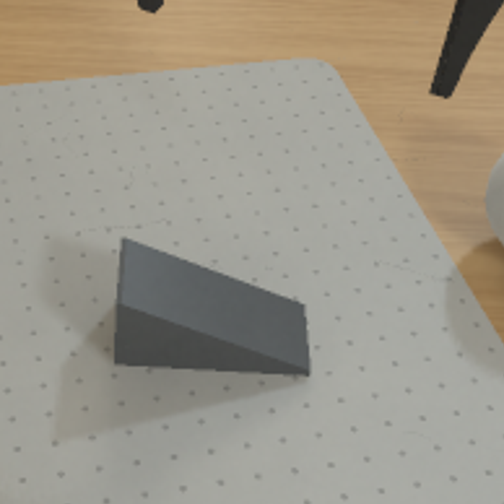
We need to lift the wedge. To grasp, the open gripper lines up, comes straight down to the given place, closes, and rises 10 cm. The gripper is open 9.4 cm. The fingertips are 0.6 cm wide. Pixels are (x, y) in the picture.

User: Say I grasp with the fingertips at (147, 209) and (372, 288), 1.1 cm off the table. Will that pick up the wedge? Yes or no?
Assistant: No
